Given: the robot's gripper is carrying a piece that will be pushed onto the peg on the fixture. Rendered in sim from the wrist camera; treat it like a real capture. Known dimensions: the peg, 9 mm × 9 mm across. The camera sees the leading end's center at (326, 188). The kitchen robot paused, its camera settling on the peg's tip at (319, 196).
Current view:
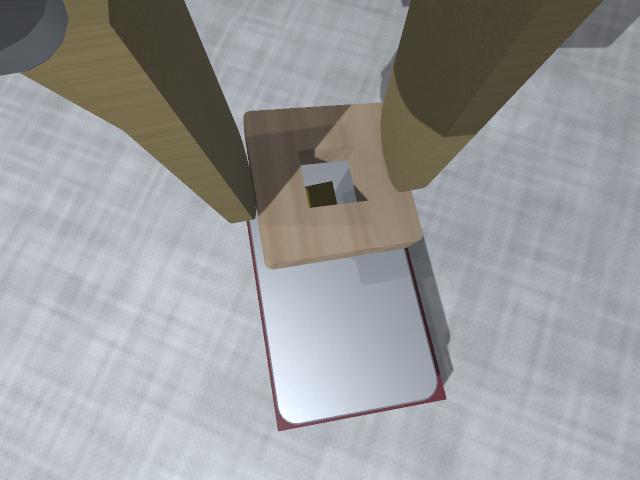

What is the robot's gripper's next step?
Swing the piece's top 14° to the left, pivoting on its leading end. Move the piece 0.23 cm to the left and 0.29 cm away from the viewer. Then slide it straight on.
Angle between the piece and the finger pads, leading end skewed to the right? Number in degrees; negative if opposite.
-10
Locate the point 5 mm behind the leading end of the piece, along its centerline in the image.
(331, 180)
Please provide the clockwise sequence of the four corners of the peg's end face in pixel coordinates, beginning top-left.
(308, 189), (326, 185), (330, 203), (311, 207)
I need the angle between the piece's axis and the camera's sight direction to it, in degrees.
25°
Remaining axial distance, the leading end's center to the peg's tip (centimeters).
1.22 cm
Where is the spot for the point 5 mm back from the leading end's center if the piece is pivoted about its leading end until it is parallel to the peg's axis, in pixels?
(325, 180)
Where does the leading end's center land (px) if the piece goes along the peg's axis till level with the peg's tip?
(329, 205)
